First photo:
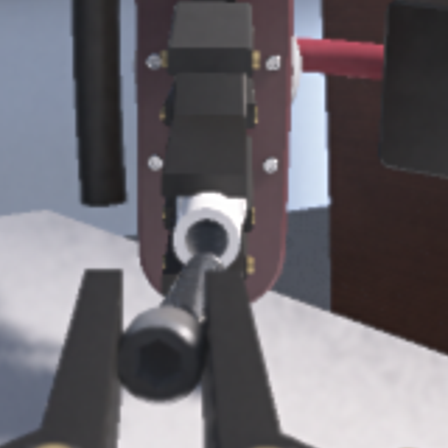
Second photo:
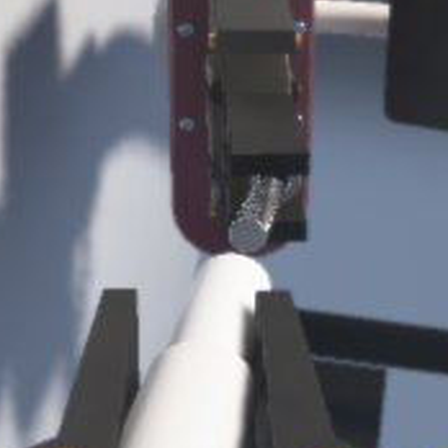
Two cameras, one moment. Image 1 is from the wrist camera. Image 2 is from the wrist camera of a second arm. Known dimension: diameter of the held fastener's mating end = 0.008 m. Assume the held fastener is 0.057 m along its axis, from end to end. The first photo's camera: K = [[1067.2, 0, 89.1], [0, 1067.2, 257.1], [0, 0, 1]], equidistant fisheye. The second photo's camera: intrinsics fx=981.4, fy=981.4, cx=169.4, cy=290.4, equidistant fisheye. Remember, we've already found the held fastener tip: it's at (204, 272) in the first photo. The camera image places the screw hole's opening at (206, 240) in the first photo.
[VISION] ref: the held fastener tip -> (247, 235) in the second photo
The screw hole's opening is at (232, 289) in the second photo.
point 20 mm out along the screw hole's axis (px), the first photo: (204, 263)
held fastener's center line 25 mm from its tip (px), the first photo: (187, 305)
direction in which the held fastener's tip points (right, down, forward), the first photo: [0.22, -0.20, 0.96]
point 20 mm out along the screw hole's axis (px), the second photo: (244, 248)
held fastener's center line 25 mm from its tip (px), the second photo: (262, 204)
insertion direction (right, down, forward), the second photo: [-0.18, 0.41, -0.89]
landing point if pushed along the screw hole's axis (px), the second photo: (231, 288)
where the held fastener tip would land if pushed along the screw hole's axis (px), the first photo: (208, 241)

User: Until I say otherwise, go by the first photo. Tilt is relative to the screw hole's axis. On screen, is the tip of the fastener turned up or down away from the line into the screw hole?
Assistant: down

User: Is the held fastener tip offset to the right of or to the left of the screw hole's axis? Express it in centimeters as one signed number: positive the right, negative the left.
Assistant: 0.03

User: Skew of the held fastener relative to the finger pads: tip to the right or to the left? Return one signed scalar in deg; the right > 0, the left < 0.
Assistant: 8

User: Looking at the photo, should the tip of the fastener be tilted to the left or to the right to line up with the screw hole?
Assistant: To the left.

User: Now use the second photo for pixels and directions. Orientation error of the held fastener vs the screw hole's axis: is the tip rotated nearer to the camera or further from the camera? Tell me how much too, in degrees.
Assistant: 4° nearer

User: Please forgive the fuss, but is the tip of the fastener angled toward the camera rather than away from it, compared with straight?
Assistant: Yes
